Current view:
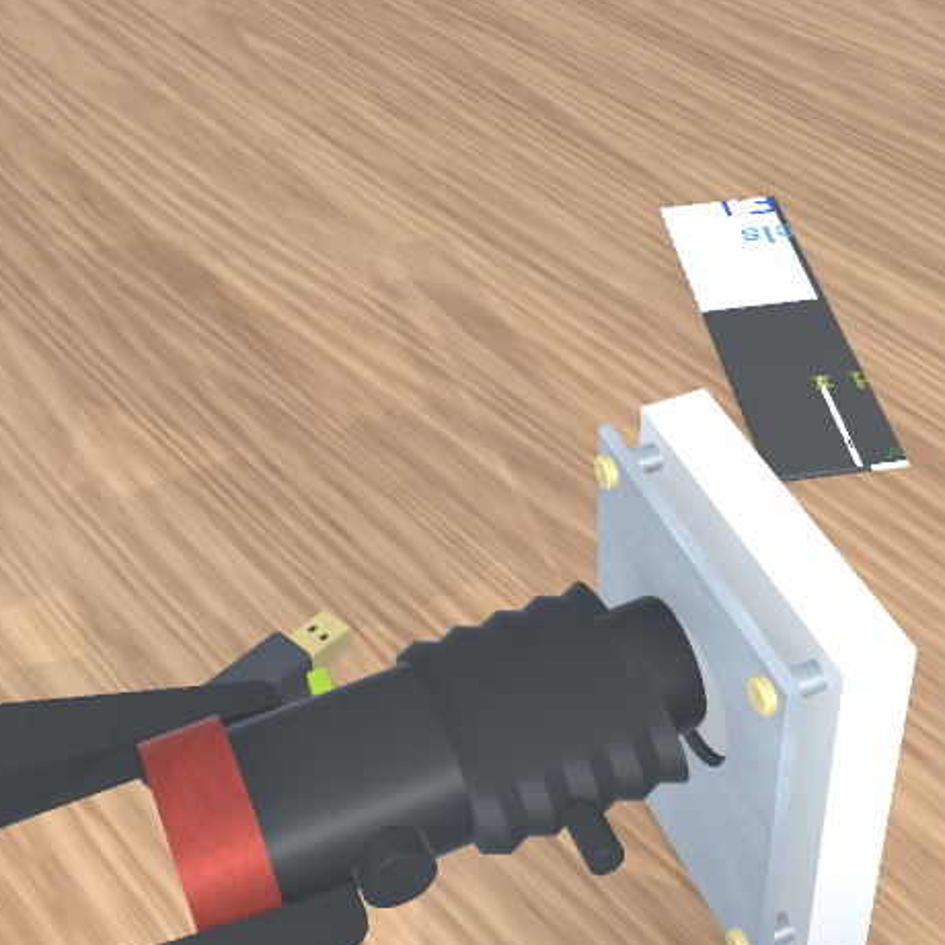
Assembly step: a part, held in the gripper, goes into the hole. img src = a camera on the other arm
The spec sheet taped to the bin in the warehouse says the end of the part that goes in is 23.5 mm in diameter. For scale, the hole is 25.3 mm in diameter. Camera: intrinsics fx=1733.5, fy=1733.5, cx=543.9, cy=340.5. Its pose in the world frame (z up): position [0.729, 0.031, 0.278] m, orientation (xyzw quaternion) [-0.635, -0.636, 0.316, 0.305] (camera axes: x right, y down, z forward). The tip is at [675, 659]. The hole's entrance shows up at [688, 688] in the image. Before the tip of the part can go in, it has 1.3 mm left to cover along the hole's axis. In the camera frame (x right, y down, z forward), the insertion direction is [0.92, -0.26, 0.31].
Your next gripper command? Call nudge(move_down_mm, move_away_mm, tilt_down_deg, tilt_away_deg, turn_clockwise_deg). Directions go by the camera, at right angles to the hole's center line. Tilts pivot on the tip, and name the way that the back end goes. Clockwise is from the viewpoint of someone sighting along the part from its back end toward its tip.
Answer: nudge(5.2, 2.6, -2, -2, 0)

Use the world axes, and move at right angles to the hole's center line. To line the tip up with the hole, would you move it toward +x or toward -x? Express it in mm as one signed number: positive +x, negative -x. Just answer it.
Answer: +2.3

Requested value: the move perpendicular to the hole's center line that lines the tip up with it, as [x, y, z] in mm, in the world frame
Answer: [2.3, 1.1, -5.2]

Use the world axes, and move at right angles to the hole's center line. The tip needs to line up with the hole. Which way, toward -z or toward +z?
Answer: -z

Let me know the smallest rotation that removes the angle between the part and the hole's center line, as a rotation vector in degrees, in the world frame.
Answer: [-3, -1, 0]

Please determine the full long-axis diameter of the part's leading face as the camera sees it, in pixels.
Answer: 135 px

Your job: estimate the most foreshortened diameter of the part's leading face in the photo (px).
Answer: 38 px

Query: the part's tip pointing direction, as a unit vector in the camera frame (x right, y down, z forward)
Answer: [0.91, -0.30, 0.28]

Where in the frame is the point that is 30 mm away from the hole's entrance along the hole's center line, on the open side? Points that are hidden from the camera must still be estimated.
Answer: [525, 747]

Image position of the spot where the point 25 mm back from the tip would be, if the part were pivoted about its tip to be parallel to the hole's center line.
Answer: [538, 707]

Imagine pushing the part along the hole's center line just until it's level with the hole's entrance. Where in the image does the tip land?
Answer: [682, 657]
